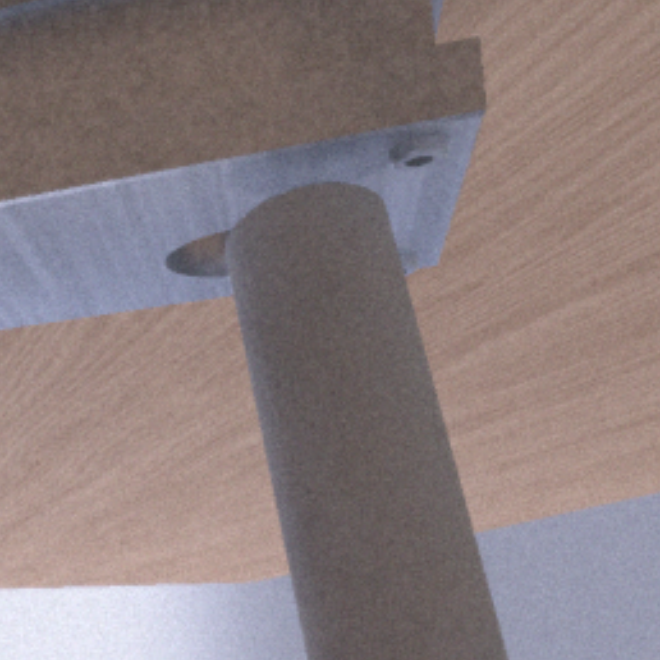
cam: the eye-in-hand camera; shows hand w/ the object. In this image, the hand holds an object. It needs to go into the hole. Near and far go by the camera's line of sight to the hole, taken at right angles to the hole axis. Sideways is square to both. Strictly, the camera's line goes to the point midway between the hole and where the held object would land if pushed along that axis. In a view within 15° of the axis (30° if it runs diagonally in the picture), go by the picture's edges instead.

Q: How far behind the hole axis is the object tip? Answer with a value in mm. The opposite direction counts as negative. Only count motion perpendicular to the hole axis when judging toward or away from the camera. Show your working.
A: Leading end at x=301, y=224, hole at x=246, y=251
Gap along the axis ≈ 4.4 mm
Pushed straight in, it lands at x=298, y=186
Its miss has a component of 55.8 px toward the viewer
Scale that way ≈ 2.77 px/mm
Offset = 55.8 / 2.77 = 20.1 mm
So: -20.1

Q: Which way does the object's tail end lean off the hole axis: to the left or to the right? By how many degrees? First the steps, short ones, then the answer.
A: Leading end at x=301, y=224
30 mm back along its center line: x=359, y=469
If it were straight, that would be at x=324, y=495
The difference has a component of 34.3 px to the right
At about 10.87 px/mm, that's 34.3 / 10.87 = 3.2 mm
Its tail end leans asin(3.2 / 30) = 6° that way, so its leading end points to the left
So: 6 degrees right

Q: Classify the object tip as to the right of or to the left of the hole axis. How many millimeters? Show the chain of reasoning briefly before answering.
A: Leading end at x=301, y=224, hole at x=246, y=251
Gap along the axis ≈ 4.4 mm
Pushed straight in, it lands at x=298, y=186
Its miss has a component of 57.0 px to the right
Scale that way ≈ 9.41 px/mm
Offset = 57.0 / 9.41 = 6.1 mm
So: 6.1 mm right

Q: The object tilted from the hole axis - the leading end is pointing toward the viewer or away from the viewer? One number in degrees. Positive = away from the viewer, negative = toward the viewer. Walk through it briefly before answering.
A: If it were straight, the object would be seen about 72° from end-on
It's seen about 56° from end-on
Its tail end leans 72 - 56 = 16° toward the viewer, so its leading end points away from the viewer
So: 16

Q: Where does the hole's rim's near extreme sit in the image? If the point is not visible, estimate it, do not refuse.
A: x=243, y=227

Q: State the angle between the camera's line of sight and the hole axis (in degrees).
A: 72
